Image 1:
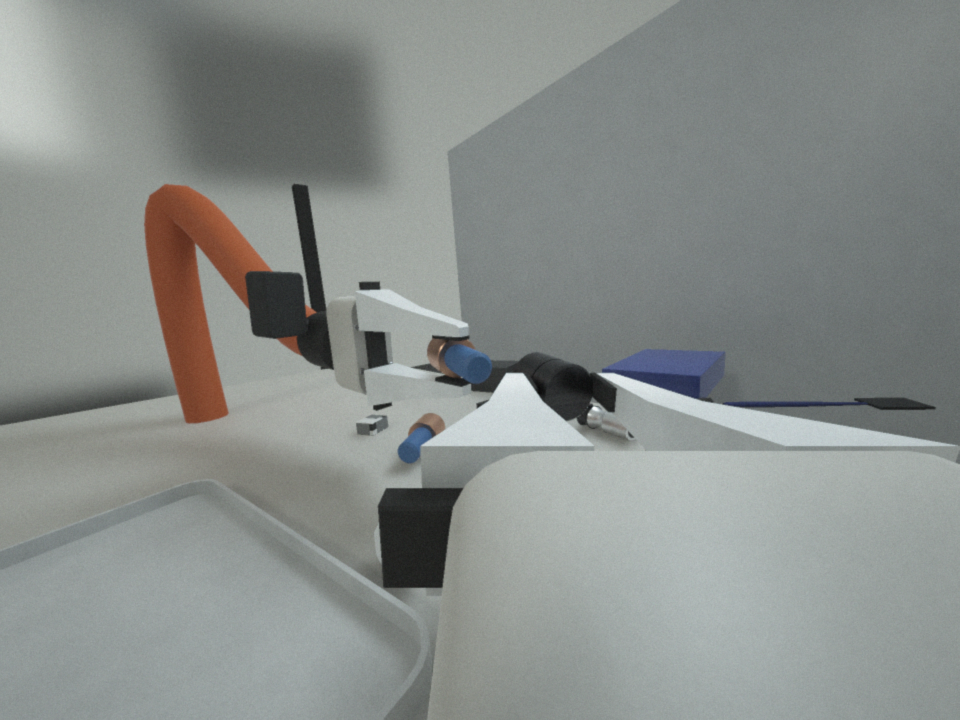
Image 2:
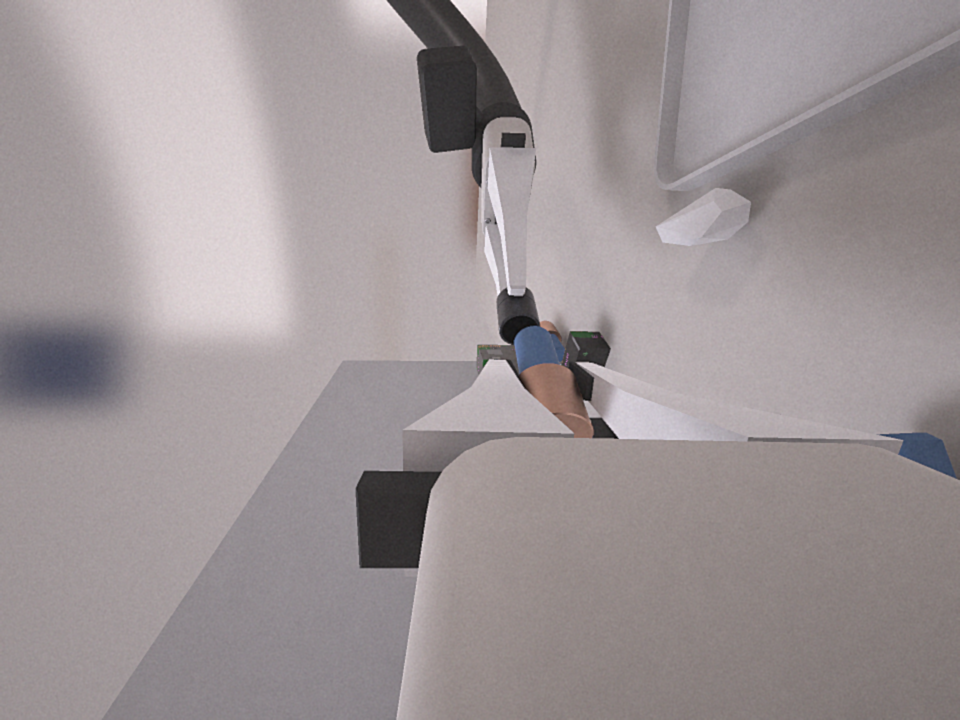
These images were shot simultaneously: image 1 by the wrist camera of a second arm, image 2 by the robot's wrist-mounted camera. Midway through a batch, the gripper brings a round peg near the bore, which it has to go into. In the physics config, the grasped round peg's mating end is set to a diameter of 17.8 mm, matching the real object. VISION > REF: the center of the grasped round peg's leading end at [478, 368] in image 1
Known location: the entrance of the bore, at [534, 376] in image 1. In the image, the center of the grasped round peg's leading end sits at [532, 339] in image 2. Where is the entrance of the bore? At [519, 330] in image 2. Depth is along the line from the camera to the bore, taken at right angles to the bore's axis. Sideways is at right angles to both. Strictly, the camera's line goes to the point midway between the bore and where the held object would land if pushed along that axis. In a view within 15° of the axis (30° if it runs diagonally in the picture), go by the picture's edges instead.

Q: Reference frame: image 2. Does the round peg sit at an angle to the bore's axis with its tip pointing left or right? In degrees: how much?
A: 1° left
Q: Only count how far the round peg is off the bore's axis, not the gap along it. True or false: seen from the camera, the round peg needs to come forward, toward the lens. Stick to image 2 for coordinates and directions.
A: False
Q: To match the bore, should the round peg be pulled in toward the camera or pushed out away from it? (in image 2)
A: Pushed out
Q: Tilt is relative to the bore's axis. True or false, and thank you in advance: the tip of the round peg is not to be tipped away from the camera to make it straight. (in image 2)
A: True
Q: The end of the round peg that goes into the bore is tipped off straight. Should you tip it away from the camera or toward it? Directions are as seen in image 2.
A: toward
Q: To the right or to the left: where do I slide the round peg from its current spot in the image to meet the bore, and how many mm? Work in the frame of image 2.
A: To the left, 5.6 mm
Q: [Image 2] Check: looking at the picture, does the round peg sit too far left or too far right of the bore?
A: Too far right
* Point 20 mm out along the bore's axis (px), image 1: [517, 368]
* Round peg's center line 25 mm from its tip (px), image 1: [462, 360]
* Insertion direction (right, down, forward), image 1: [0.32, 0.20, -0.92]
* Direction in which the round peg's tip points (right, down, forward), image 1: [0.39, 0.20, -0.90]
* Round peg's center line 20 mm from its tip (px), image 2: [538, 365]
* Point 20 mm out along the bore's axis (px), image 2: [523, 353]
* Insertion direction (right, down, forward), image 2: [-0.02, -0.70, 0.71]
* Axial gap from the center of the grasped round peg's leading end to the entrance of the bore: 29.8 mm
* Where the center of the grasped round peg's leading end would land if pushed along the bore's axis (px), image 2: [525, 303]
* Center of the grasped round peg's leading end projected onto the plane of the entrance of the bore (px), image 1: [499, 382]
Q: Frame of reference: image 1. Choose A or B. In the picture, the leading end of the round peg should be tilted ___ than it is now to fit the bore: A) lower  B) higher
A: A
